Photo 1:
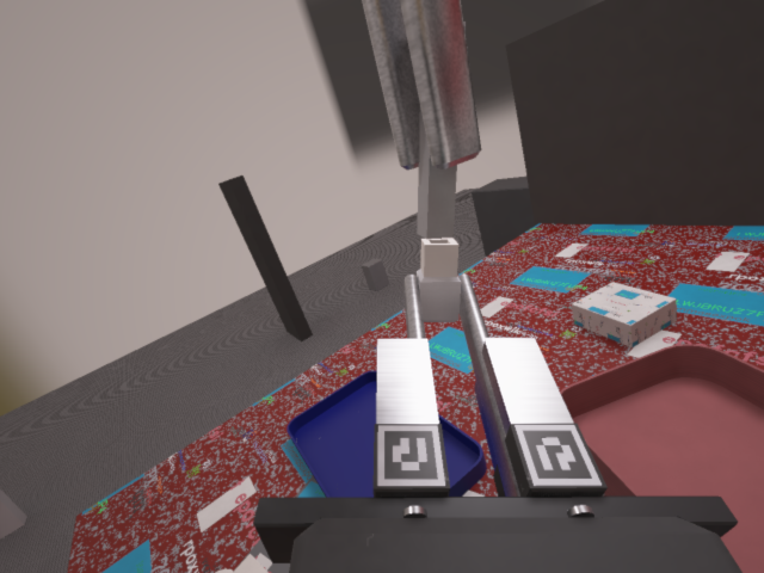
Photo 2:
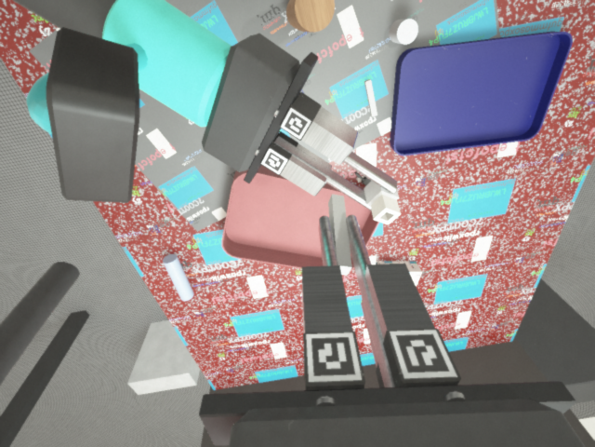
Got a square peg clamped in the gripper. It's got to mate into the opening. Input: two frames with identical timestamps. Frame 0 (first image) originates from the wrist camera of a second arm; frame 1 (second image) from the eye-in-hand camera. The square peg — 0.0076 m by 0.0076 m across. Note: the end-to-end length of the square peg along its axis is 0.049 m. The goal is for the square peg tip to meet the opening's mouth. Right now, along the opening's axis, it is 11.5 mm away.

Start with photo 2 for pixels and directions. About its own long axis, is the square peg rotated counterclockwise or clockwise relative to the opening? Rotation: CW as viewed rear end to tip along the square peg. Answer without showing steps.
counterclockwise
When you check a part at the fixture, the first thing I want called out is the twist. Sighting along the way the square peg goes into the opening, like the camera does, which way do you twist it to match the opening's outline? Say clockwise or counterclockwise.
clockwise
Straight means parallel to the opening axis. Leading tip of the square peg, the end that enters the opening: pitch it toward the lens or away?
Toward the lens
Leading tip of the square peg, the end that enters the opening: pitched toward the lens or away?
Away
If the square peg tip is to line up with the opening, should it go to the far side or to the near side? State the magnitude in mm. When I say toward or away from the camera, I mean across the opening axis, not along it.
far side, 41.7 mm
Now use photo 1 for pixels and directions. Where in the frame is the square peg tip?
(434, 235)
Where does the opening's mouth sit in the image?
(439, 241)
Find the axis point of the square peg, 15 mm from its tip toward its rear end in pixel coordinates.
(436, 179)
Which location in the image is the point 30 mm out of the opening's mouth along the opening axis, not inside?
(442, 165)
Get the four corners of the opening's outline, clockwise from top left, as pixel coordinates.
(428, 239), (447, 239), (450, 243), (430, 243)
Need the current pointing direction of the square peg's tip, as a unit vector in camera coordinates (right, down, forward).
[0.01, 0.94, 0.34]
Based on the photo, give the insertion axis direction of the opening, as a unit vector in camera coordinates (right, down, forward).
[0.01, 0.95, 0.31]
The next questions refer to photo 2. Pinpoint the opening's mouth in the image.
(387, 216)
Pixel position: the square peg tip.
(335, 199)
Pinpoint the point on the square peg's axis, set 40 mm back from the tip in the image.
(340, 254)
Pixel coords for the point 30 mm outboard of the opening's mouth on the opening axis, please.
(396, 252)
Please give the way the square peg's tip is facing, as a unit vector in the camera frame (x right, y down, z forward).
[0.02, -0.77, 0.64]
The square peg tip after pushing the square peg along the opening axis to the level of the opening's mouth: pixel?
(334, 185)
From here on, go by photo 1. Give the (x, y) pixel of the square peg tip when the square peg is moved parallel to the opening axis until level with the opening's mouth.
(433, 275)
